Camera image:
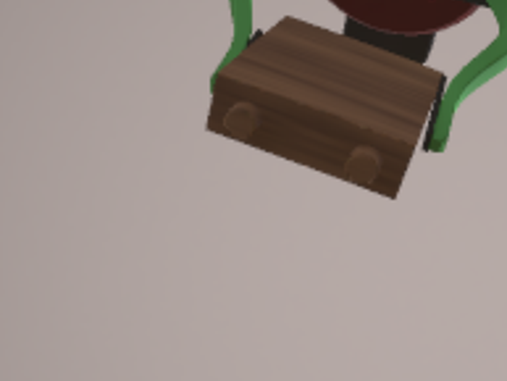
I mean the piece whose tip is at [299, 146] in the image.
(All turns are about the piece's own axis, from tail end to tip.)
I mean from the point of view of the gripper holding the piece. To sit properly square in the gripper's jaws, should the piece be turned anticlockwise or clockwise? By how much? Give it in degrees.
Clockwise, 6 degrees

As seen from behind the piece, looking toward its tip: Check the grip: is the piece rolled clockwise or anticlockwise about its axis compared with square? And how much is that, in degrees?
Anticlockwise, 6 degrees

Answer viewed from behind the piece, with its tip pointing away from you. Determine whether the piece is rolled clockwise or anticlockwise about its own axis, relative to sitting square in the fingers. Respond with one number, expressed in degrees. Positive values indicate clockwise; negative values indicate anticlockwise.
-6
